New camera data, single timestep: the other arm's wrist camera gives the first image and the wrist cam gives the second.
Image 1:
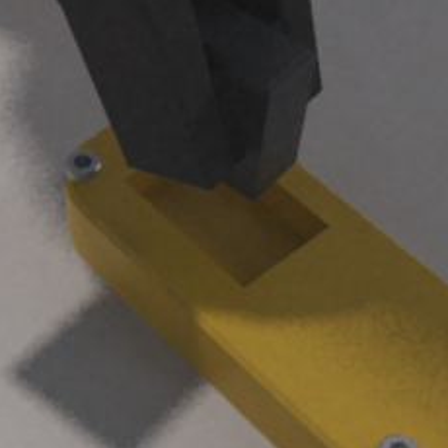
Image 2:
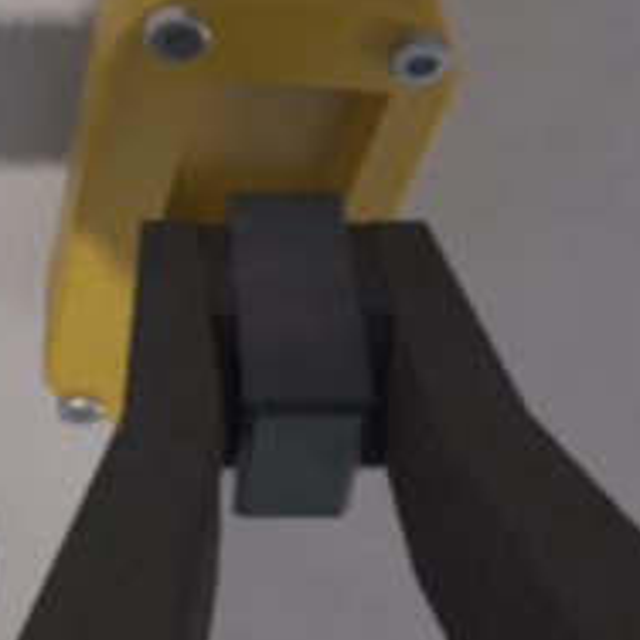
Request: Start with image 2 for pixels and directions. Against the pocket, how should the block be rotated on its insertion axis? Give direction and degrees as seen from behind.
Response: Clockwise 8.6°
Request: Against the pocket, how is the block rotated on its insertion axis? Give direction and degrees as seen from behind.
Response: Anticlockwise 8.6°
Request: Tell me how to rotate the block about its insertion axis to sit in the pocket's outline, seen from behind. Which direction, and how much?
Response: Clockwise, 8.6 degrees
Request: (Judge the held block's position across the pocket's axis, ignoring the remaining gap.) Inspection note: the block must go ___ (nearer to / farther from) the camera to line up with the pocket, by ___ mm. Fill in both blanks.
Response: Farther from, 1.7 mm
